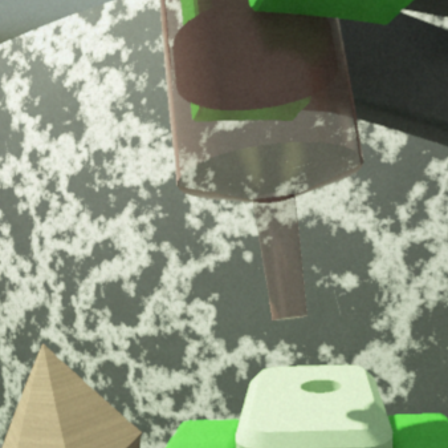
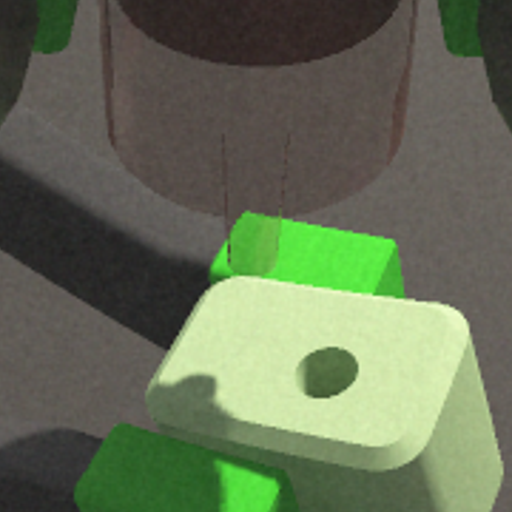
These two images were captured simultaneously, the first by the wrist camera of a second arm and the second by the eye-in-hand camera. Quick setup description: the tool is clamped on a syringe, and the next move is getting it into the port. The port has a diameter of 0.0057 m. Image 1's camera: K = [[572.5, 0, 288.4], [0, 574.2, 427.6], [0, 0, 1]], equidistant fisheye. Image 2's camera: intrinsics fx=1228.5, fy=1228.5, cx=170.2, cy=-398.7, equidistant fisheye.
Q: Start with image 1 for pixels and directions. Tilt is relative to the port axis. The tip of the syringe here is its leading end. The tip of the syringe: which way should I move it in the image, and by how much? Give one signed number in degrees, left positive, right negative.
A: 5°
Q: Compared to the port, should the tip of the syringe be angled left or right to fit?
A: Left.
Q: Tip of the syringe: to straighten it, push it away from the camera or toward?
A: Away
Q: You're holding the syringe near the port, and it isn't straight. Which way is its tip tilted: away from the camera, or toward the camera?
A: toward
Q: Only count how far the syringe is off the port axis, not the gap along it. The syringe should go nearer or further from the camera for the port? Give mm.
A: Further, 6 mm.
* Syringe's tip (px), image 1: [289, 318]
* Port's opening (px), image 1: [320, 386]
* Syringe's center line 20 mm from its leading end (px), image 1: [268, 158]
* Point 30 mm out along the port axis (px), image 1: [313, 156]
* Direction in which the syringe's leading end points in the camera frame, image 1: [0.13, 0.98, 0.15]
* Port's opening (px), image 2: [326, 372]
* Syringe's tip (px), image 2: [252, 259]
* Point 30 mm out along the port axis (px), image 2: [235, 141]
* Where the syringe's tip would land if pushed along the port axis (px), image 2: [282, 331]
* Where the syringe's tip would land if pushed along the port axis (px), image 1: [293, 402]
